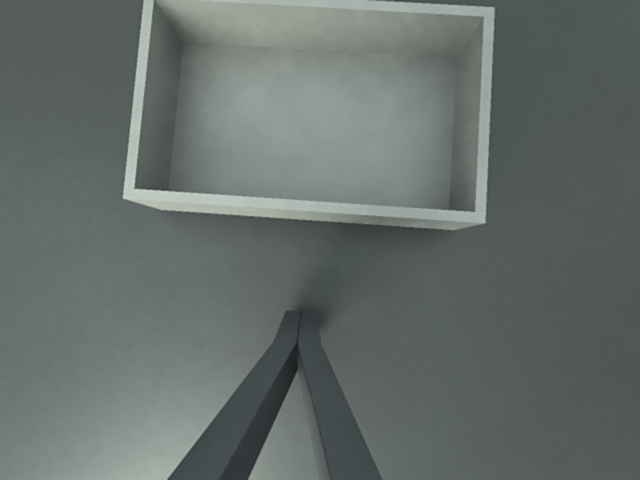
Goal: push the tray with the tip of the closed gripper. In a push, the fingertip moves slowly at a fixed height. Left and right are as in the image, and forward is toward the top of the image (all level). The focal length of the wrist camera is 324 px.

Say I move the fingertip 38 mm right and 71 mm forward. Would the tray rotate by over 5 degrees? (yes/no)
yes

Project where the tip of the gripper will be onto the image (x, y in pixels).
[383, 169]

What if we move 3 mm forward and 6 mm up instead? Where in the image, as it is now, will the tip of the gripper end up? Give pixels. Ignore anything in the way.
[300, 321]

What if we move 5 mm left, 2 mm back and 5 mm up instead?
[288, 331]
